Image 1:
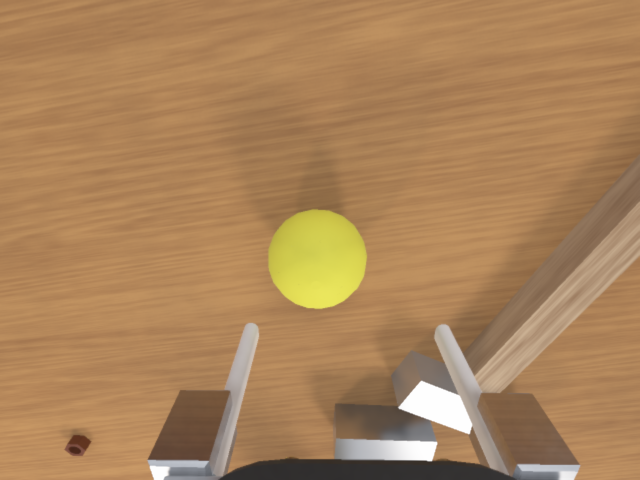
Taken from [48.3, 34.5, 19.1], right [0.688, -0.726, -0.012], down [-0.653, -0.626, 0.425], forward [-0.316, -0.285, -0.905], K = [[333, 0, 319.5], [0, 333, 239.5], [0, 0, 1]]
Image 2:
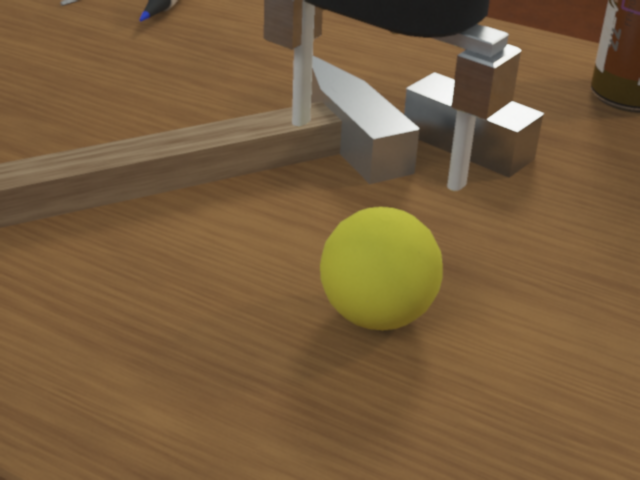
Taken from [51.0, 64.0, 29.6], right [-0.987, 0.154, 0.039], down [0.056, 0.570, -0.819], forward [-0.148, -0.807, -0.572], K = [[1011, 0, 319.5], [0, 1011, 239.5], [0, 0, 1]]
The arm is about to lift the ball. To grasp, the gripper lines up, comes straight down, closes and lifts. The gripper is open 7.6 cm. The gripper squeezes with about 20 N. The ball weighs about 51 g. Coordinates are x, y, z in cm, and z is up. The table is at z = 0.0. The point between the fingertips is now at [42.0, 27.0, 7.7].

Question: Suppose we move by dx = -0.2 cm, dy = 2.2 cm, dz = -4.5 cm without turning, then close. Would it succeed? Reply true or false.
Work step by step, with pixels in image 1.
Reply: Open fingertips: [239, 254] and [380, 255]
Their height above the table: 3.2 cm
Way in: clear.
The fingers overlap it by 2.2 cm from their tips.
Width at the pads: 5.2 cm
Once gripped, the pads press on it about 15° from head-on.
Weight: about 51 g
Center of mass: [317, 258], 0.5 cm horizontally from the middle of where it's gripped
The pads can hold that.
Answer: true

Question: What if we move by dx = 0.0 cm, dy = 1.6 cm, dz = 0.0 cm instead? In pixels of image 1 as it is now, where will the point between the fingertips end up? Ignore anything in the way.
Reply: [318, 308]

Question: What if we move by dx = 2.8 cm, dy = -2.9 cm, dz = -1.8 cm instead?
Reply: [427, 305]

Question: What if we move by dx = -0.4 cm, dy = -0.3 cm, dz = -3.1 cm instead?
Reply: [341, 298]

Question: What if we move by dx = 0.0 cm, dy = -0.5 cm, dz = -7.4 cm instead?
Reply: [345, 257]

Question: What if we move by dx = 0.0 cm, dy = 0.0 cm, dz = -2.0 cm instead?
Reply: [343, 302]

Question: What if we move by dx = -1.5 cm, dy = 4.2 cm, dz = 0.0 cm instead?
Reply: [248, 295]

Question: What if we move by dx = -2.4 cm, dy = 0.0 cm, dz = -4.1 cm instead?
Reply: [311, 305]

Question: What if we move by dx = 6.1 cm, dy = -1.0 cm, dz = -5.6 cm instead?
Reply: [433, 207]
